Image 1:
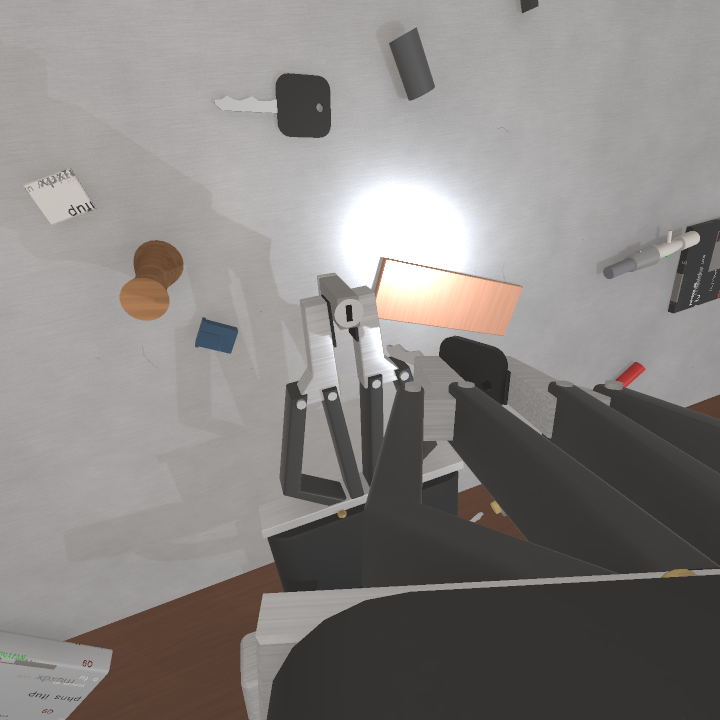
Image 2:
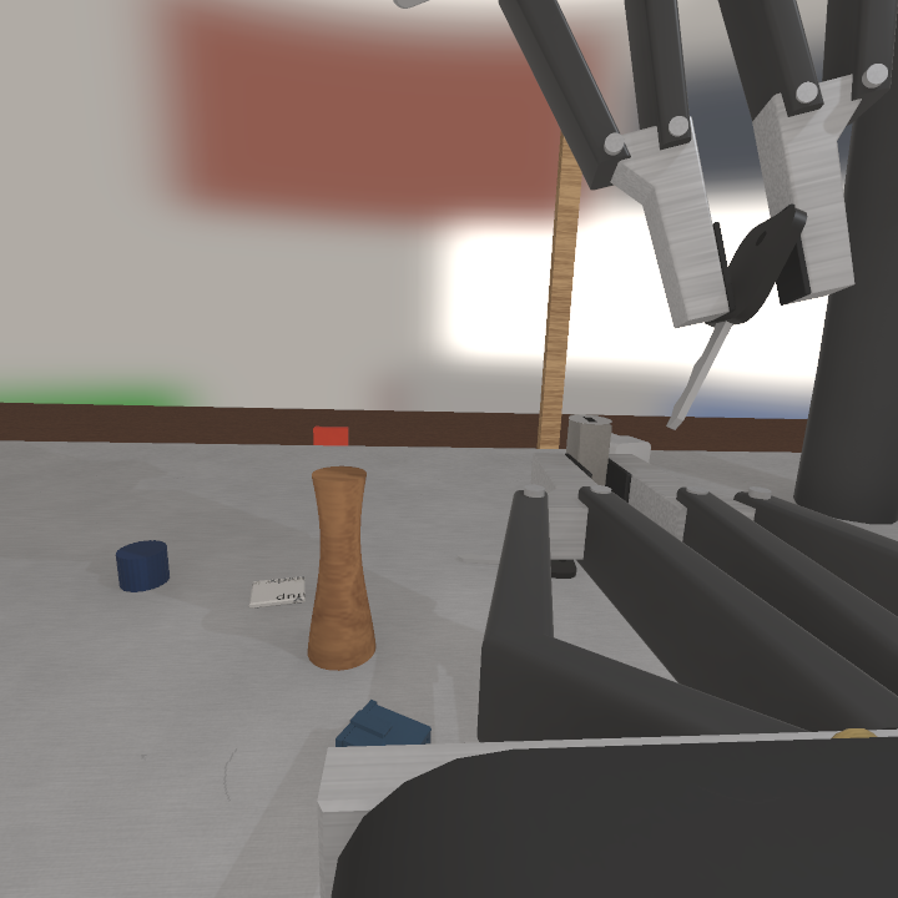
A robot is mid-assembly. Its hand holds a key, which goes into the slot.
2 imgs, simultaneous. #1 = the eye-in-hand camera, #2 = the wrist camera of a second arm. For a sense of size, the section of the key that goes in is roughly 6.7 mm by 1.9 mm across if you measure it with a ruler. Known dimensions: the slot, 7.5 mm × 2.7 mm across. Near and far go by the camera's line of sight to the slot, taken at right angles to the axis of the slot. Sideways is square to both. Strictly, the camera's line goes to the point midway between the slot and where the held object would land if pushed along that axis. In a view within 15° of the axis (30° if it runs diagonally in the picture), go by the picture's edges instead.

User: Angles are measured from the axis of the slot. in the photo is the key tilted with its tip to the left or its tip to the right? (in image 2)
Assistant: left

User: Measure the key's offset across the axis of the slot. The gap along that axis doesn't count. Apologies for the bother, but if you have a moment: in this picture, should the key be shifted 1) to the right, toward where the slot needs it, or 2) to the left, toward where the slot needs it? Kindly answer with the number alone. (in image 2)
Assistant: 2

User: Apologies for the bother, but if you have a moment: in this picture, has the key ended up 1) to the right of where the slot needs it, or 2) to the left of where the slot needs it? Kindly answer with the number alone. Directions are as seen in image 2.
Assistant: 1

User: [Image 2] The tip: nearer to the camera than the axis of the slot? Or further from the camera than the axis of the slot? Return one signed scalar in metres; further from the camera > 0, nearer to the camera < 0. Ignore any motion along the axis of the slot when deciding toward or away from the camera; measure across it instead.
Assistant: -0.0113

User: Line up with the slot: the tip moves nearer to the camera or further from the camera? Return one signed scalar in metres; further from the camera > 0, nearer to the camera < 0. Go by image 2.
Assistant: 0.0113

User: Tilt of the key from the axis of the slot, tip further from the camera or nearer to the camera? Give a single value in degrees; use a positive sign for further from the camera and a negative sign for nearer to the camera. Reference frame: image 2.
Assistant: -12.1

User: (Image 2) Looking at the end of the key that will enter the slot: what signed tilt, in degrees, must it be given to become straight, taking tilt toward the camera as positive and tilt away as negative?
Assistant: -12.1°
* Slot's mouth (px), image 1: (349, 313)
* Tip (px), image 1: (388, 347)
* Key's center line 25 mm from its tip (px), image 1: (431, 363)
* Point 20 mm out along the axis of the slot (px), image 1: (365, 332)
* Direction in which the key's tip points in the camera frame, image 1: [-0.65, -0.27, 0.71]
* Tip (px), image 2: (670, 428)
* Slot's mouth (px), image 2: (590, 419)
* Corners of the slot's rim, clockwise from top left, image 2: (582, 416), (590, 417), (598, 422), (589, 422)
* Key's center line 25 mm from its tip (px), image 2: (715, 340)
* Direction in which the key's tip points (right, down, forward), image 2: [-0.40, 0.90, 0.16]
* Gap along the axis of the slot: 0.0022 m
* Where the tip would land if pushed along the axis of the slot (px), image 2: (669, 436)
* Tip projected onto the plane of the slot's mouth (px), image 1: (386, 344)
